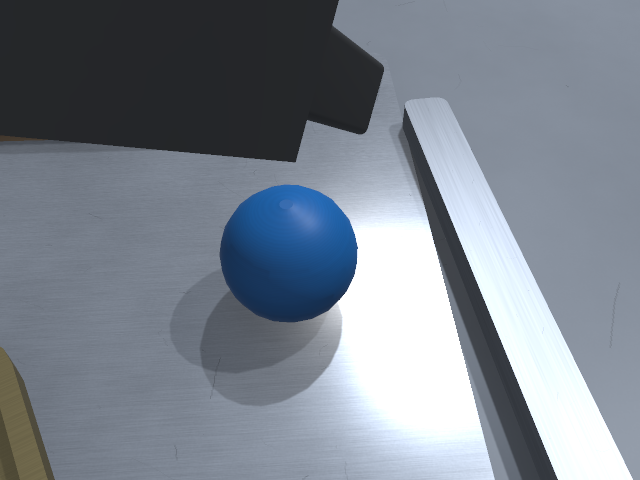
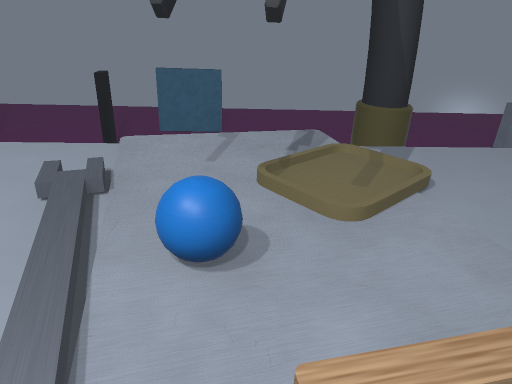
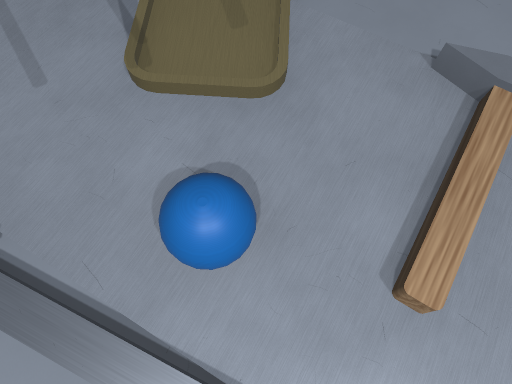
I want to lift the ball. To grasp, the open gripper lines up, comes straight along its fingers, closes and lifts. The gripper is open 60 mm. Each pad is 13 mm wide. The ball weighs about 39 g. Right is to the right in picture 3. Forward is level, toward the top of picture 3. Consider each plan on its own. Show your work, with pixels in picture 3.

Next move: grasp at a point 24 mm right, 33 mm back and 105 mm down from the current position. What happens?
Open fingertips: (143, 240) and (248, 184)
Their height above the table: 30 mm
Way in: clear.
The fingers overlap it by 18 mm from their tips.
Width at the pads: 46 mm
Once gripped, the pads press on it about 20° from head-on.
Weight: about 39 g
Center of mass: (208, 220)
The pads can hold that.
Answer: It's held firmly, and lifts cleanly.

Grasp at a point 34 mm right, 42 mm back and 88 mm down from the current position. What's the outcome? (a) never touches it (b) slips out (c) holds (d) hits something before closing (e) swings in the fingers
Open fingertips: (154, 250) and (269, 187)
Their height above the table: 47 mm
Way in: clear.
The fingers overlap it by 12 mm from their tips.
They meet a corner or a slope.
That's too steep for friction to hold.
Answer: b

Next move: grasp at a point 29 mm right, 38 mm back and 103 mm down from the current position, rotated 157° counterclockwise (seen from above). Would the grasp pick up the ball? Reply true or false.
Open fingertips: (146, 226) and (265, 211)
Their height above the table: 32 mm
Way in: clear.
The fingers overlap it by 20 mm from their tips.
Width at the pads: 47 mm
Once gripped, the pads press on it about 15° from head-on.
Weight: about 39 g
Center of mass: (208, 220)
The pads can hold that.
Answer: true

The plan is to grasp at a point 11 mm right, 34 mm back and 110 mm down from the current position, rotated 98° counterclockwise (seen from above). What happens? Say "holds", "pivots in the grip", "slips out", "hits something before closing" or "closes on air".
Open fingertips: (143, 176) and (207, 260)
Their height above the table: 25 mm
Way in: a finger hits the ball at (203, 260).
Answer: hits something before closing
